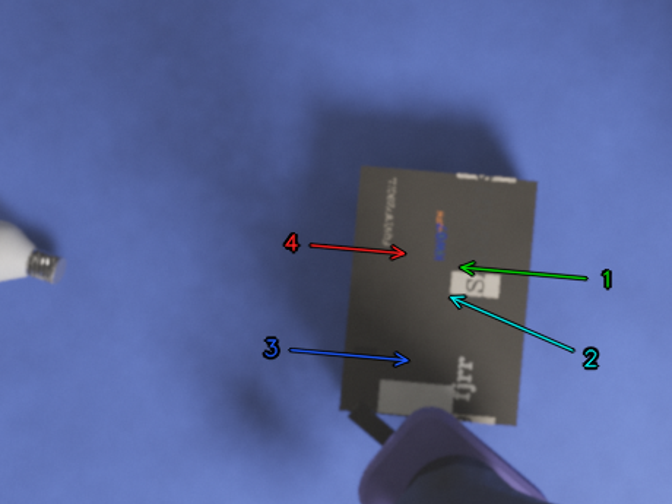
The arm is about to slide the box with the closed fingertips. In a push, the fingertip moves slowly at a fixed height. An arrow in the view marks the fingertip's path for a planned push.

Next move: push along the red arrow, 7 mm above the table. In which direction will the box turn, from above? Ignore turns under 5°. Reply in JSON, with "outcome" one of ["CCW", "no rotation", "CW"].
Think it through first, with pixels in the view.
The push goes from [311, 245] to [403, 253].
In the view, it goes mostly right.
The center of mass is at [438, 296].
The push's line passes above the center of mass.
Pushing right, above the center of mass, turns it clockwise.
Answer: {"outcome": "CW"}
